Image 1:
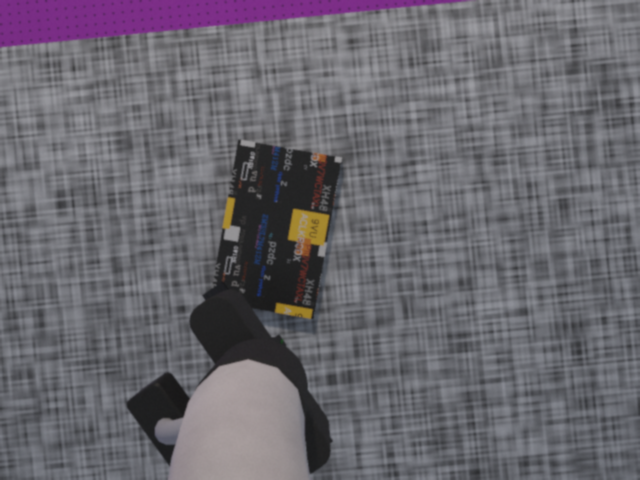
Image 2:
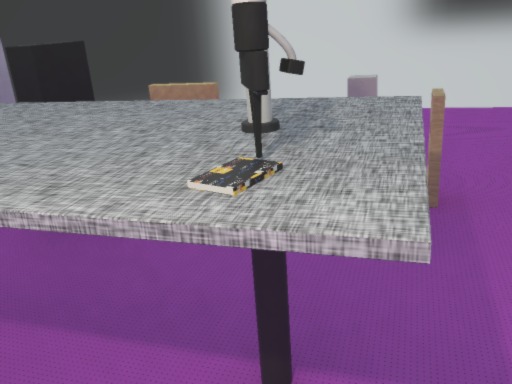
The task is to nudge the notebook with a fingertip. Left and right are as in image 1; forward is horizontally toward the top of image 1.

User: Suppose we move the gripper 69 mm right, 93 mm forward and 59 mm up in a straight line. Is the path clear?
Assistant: Yes
